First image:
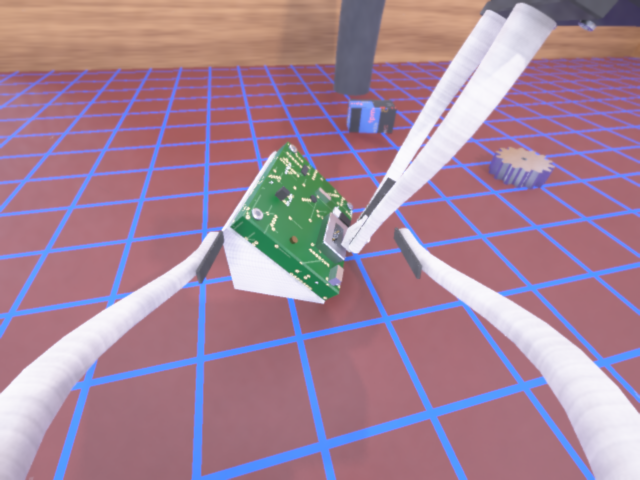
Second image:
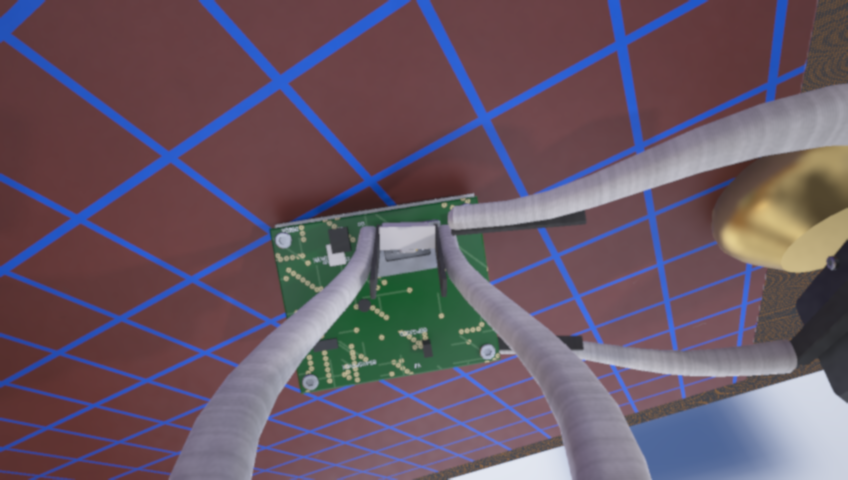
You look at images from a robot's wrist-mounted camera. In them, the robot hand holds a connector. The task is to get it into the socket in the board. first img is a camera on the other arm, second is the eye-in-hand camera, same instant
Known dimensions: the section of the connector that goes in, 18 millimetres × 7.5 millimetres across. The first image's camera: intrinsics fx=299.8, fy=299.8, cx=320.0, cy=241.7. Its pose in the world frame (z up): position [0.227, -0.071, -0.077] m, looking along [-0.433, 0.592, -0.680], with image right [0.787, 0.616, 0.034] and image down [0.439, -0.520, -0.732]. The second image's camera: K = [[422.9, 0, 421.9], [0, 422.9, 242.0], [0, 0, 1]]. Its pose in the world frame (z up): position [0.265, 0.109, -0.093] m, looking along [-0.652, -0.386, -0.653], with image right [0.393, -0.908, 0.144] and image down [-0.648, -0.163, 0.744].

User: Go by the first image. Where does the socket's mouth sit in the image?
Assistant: (338, 235)
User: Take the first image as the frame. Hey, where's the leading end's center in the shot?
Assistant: (348, 240)
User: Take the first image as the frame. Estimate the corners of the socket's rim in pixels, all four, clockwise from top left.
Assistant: (335, 221), (343, 229), (340, 248), (331, 240)
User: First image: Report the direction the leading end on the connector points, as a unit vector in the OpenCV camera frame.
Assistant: [-0.65, 0.45, 0.61]
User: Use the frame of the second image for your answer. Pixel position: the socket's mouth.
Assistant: (407, 248)
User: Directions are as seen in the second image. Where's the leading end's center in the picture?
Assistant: (405, 232)
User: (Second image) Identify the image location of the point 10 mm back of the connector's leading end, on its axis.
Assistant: (406, 235)
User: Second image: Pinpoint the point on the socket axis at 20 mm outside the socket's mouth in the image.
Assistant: (407, 254)
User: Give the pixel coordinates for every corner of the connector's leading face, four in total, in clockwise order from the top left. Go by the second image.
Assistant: (381, 223), (428, 222), (428, 241), (382, 242)
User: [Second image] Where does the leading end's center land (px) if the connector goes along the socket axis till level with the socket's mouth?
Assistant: (405, 231)
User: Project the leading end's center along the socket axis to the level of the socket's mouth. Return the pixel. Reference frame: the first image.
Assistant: (345, 242)
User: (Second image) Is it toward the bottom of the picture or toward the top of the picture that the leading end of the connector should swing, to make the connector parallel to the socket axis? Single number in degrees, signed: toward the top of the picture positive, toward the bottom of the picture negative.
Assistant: -4
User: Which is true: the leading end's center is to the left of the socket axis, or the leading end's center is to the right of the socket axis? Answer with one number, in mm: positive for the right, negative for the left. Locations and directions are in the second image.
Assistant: -0.6
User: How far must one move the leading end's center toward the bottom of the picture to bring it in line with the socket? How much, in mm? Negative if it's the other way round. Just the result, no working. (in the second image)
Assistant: 6.8
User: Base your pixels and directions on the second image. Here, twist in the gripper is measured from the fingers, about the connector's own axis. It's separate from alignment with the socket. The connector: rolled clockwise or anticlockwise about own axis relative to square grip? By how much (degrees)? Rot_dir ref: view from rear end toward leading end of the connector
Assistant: 0 degrees
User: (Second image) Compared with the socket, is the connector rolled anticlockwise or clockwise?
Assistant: clockwise
